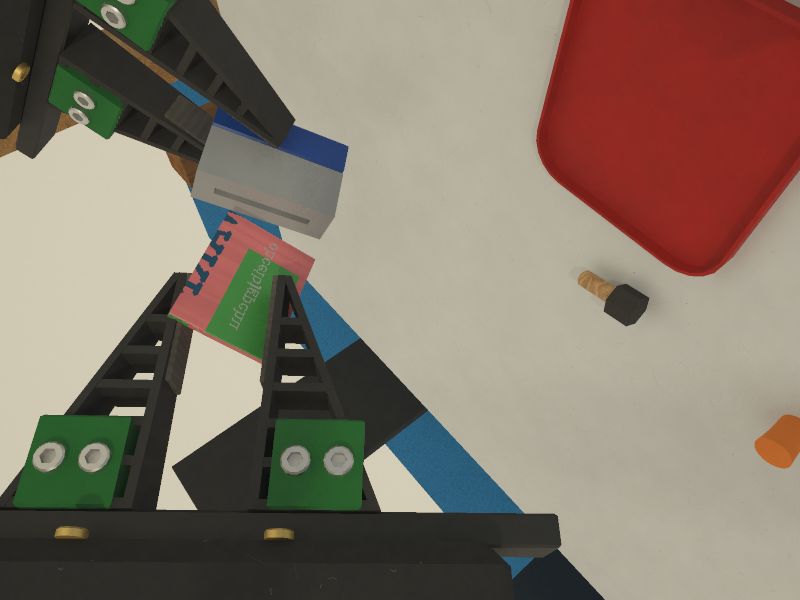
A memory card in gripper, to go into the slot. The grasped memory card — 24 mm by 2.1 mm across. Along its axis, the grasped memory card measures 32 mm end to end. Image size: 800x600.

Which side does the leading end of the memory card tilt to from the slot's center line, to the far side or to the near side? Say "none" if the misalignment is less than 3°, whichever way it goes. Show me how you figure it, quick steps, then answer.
If it were straight, the memory card would be seen about 60° from end-on
It's seen about 53° from end-on
Its rear end leans 60 - 53 = 7° to the near side, so its leading end points to the far side
So: far side
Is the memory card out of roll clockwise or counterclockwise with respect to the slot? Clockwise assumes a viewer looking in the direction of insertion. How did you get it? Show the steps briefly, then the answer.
Across its leading end, its midline runs from [228, 211] to [314, 260]
Matched to the slot, that would run from [227, 214] to [315, 258]
So it's rolled about 6° clockwise
So: clockwise
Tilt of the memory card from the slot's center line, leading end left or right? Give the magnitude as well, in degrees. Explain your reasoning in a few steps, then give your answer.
Leading end at [272, 236]
30 mm back along its center line: [223, 333]
If it were straight, that would be at [244, 347]
The difference has a component of 24.2 px left
At about 4.61 px/mm, that's 24.2 / 4.61 = 5.2 mm
Its rear end leans asin(5.2 / 30) = 10° that way, so its leading end points right
So: right, 10°
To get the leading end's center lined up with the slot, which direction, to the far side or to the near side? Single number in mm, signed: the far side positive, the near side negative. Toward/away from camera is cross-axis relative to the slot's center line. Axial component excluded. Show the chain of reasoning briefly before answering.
Leading end at [272, 236], slot at [262, 206]
Gap along the axis ≈ 7.4 mm
Pushed straight in, it lands at [278, 212]
Its miss has a component of 1.0 px to the far side
Scale that way ≈ 2.12 px/mm
Offset = 1.0 / 2.12 = 0.5 mm
So: -0.5
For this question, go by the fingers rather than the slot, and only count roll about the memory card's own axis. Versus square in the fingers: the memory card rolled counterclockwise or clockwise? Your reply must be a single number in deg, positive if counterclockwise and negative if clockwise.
-29
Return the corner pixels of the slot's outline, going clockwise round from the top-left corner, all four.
[215, 187], [310, 220], [307, 224], [213, 193]
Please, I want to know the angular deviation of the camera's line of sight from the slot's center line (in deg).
57°
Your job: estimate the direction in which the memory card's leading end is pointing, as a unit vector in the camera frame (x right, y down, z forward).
[0.24, -0.77, 0.59]
